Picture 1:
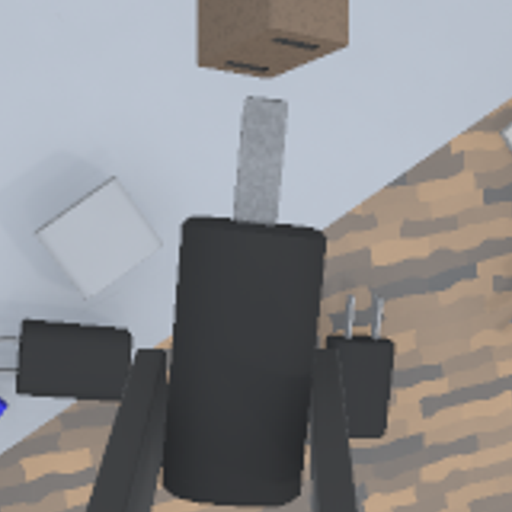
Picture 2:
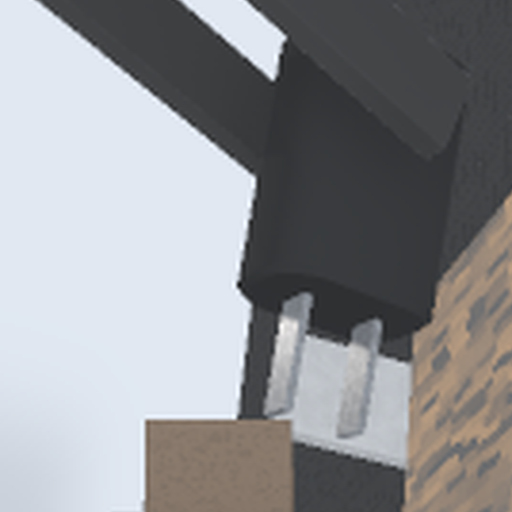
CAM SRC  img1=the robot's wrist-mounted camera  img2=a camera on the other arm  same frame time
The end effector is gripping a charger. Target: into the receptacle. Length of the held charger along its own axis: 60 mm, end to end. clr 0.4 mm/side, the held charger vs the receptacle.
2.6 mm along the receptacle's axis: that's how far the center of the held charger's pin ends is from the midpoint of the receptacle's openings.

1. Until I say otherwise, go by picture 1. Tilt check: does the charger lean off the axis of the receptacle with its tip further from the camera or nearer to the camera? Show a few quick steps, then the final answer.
If it were straight, the charger would be seen about 76° from end-on
It's seen about 85° from end-on
Its rear end leans 85 - 76 = 9° further from the camera, so its tip points nearer to the camera
Answer: Nearer

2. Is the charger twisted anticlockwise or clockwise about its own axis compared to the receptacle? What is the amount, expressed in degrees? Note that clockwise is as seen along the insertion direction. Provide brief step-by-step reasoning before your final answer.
Across its tip, its midline runs from (244, 100) to (285, 105)
Matched to the receptacle, that would run from (247, 99) to (282, 105)
So it's rolled about 29° anticlockwise
Answer: 29° anticlockwise

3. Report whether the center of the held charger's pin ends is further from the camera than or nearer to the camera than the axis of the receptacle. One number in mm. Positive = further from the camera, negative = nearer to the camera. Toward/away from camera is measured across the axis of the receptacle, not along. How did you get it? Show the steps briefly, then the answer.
Picture 1: tip at (265, 102), receptacle at (270, 55)
Picture 2: tip at (314, 425), receptacle at (220, 430)
Let g be the gap along the axis, d the offset away from picture 1's camera, and s the offset to the right in picture 1
s ≈ -0.8 mm
In picture 1 it looks 6.9 mm out along the axis: 0.96 g + 0.28 d = 6.9
In picture 2 it looks 14.0 mm across the axis (right is positive): 0.87 d - 0.49 s = 14.0
Solving: g = 2.6 mm, d = 15.6 mm
Answer: 15.6

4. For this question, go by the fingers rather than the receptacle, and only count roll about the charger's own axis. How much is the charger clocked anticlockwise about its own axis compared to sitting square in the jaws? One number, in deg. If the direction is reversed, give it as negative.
-4

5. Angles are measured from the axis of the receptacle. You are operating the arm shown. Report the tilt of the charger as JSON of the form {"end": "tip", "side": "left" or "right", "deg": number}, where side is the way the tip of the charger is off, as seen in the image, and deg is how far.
{"end": "tip", "side": "right", "deg": 6}

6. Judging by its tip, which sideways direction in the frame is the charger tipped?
Right

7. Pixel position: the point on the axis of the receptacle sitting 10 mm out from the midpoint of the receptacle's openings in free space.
(270, 128)

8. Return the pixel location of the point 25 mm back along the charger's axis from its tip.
(250, 264)

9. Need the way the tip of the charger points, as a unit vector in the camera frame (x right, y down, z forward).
[0.10, -0.98, -0.15]

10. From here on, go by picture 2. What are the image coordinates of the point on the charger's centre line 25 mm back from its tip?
(340, 269)

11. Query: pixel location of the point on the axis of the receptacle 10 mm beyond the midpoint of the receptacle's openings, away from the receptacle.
(221, 363)

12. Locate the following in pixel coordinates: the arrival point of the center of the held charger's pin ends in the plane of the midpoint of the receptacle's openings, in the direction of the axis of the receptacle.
(314, 442)

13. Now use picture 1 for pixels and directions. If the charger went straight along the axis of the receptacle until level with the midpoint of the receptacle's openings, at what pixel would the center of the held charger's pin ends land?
(264, 85)
